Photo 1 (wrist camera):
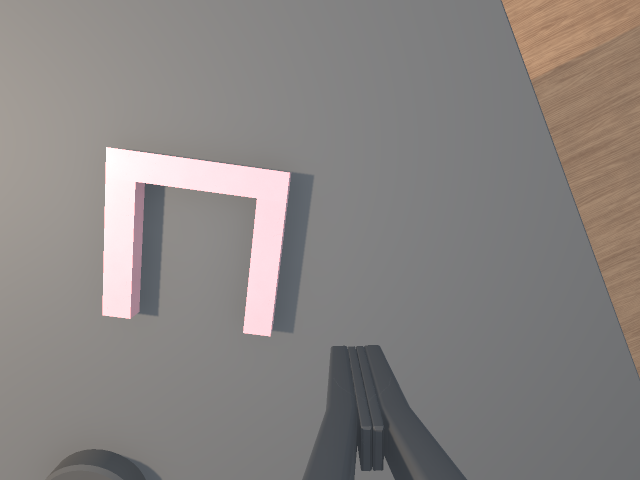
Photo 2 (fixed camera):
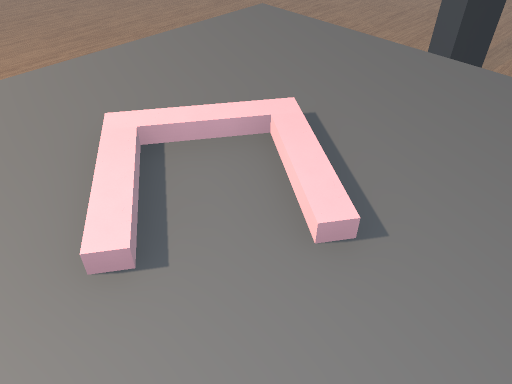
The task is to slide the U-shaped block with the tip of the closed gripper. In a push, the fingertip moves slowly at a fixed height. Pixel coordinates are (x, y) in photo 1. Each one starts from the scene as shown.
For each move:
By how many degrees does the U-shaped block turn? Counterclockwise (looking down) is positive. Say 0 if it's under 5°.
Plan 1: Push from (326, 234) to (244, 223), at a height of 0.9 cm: 0
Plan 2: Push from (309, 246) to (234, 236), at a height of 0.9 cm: 0
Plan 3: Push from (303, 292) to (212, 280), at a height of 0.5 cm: -21
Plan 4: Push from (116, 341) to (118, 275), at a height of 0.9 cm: -12
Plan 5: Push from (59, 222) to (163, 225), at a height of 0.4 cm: 0
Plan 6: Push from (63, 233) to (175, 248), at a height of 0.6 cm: 13
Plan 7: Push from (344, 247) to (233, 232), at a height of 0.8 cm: 0
